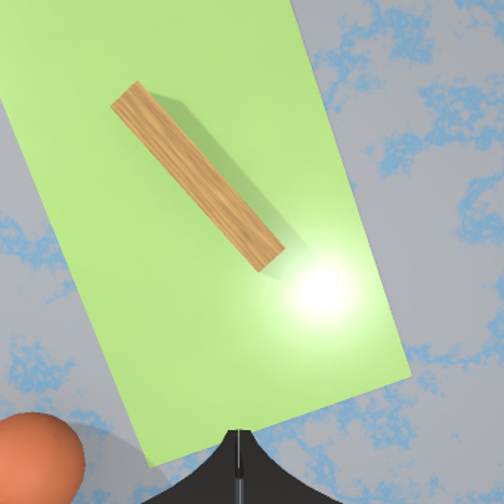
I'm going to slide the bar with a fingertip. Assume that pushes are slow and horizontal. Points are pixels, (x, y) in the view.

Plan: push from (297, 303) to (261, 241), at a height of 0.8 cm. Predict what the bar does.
It slides along with almost no turn.
